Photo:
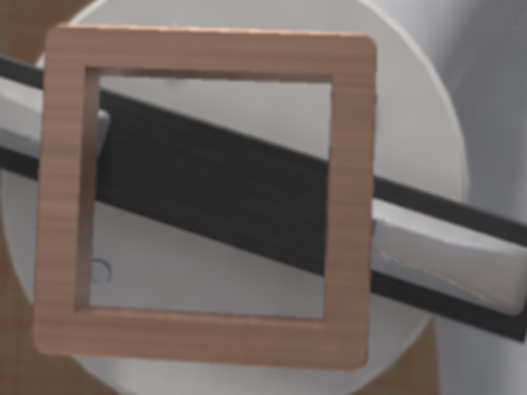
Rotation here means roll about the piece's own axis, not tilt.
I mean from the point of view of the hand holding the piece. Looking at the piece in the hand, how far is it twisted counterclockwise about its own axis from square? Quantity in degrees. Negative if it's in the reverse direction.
-16
